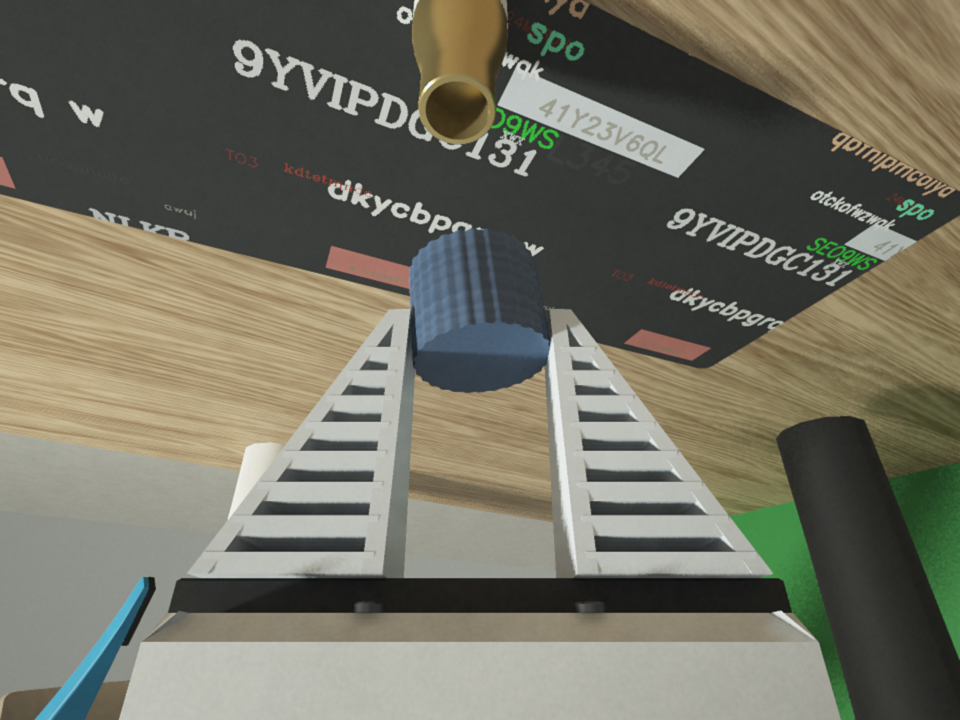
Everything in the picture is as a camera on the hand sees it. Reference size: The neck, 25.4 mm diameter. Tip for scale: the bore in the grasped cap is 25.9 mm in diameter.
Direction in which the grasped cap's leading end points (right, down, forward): [-0.10, -0.86, 0.50]
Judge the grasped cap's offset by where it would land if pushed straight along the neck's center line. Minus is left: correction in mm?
-5.2 mm
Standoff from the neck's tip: 69.8 mm
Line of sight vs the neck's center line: 34.4 degrees
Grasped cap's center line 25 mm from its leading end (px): (482, 358)
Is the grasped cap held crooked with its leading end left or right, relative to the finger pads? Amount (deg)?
Left, 5.9 degrees
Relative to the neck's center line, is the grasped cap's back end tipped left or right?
Right
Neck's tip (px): (457, 112)
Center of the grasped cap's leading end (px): (472, 273)
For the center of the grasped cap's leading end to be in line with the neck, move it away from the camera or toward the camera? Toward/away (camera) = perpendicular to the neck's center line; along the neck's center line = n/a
Away
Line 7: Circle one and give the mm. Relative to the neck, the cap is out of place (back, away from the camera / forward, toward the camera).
Forward, toward the camera, 3.3 mm
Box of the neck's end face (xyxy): [419, 76, 494, 143]
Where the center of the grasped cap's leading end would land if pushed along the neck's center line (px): (473, 103)
